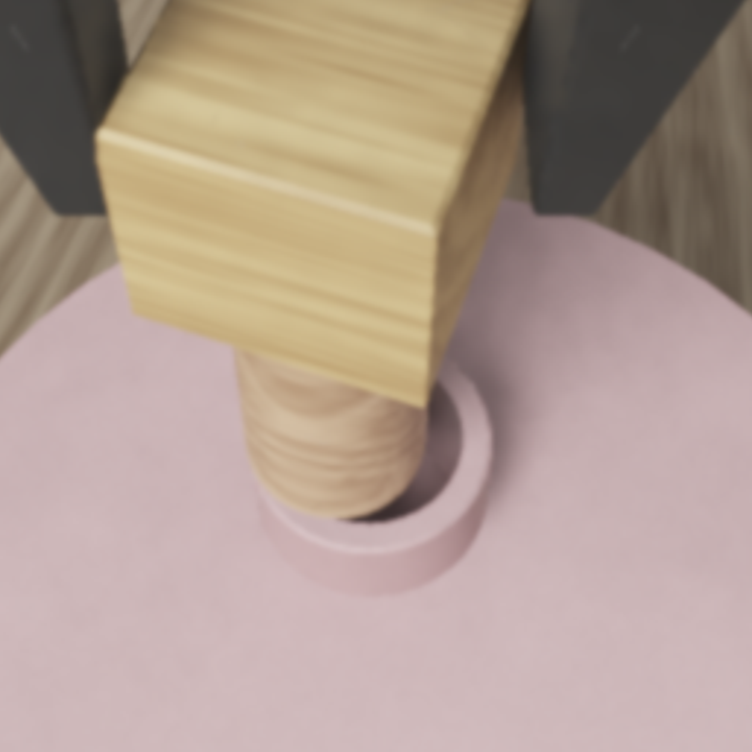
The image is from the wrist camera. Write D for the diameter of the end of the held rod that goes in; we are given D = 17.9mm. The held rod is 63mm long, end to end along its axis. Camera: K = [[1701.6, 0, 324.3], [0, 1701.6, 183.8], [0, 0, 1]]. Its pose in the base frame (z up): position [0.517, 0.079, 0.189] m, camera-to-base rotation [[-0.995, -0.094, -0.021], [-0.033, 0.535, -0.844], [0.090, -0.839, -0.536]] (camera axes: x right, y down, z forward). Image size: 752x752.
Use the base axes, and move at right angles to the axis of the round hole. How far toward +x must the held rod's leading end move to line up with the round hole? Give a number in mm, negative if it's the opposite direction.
-3.2
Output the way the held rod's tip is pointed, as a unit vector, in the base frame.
[-0.09, -0.40, -0.91]
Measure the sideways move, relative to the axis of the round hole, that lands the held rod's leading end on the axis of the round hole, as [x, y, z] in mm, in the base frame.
[-3.2, -1.8, 1.2]
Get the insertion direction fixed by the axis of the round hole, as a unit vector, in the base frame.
[-0.12, -0.38, -0.92]
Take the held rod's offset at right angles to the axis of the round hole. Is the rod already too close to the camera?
Yes
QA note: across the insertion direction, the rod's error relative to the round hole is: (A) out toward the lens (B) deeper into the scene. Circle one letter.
A
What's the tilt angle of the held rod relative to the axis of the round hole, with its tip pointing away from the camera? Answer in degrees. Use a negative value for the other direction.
1
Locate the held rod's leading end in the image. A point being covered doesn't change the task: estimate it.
(335, 441)
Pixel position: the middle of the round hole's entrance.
(369, 436)
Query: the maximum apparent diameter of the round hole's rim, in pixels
188
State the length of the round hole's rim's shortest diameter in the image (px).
168
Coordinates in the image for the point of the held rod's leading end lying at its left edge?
(264, 446)
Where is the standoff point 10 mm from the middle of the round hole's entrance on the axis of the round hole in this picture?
(366, 389)
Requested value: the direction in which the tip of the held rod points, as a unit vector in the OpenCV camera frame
[0.02, 0.56, 0.83]
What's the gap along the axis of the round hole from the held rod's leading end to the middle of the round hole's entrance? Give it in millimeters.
2.9 mm
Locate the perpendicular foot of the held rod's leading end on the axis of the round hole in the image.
(368, 423)
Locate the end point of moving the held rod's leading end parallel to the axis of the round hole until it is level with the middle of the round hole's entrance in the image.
(336, 454)
